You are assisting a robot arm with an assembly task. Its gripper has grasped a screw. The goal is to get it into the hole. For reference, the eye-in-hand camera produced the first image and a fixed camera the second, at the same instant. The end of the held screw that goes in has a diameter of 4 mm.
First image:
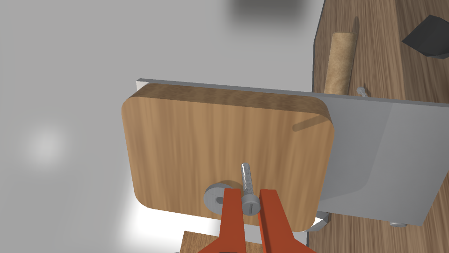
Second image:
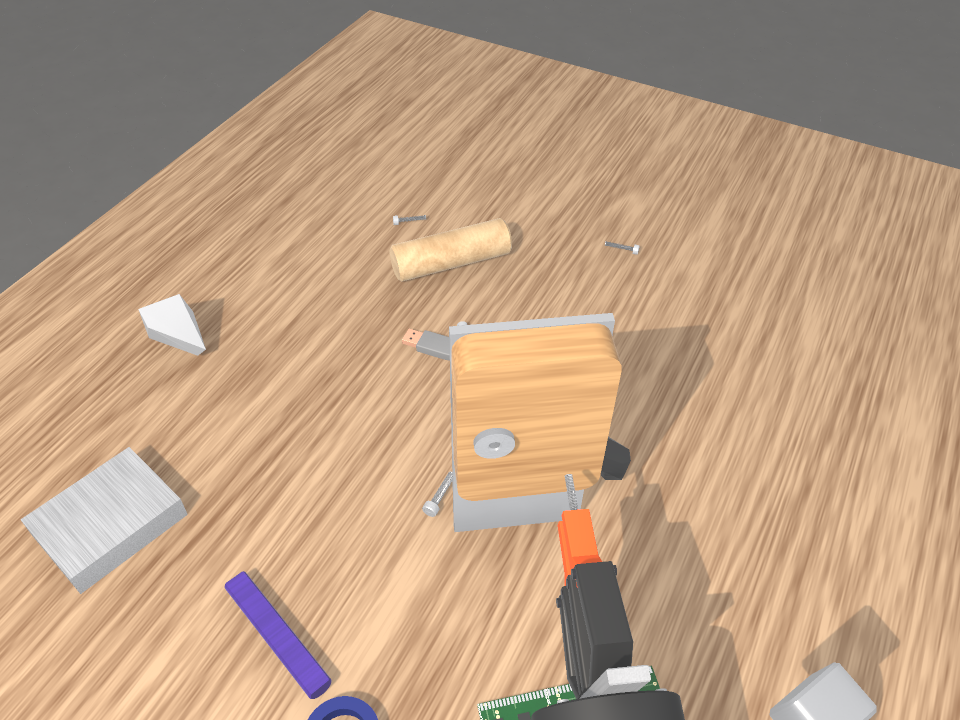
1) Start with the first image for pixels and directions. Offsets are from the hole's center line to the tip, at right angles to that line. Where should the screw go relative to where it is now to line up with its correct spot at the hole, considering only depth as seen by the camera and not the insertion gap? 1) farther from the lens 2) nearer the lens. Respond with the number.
1
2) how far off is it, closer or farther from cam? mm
closer, 37 mm
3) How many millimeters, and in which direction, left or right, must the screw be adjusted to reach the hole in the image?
7 mm, left
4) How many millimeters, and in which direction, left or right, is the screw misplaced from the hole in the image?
7 mm, right
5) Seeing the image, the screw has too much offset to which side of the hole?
The right
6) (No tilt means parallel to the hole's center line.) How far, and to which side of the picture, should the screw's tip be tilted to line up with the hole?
12° to the right
